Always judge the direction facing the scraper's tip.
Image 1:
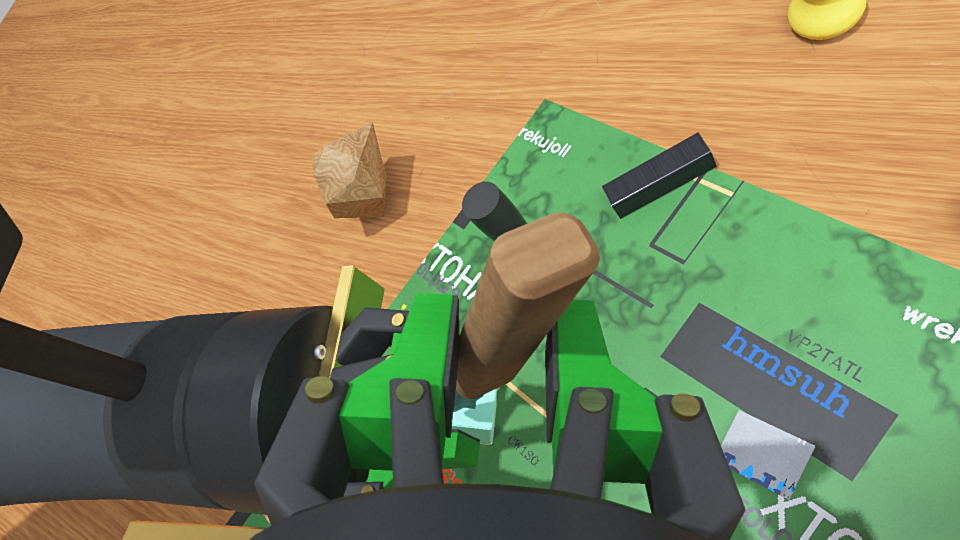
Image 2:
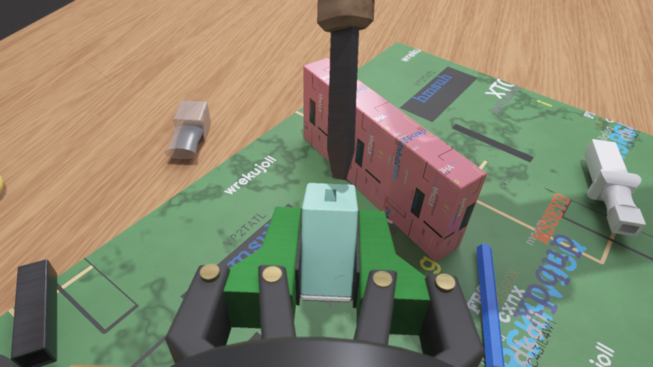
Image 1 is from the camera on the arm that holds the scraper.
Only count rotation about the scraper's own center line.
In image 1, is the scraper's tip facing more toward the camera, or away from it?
away
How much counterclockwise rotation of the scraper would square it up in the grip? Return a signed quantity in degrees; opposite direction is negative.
30
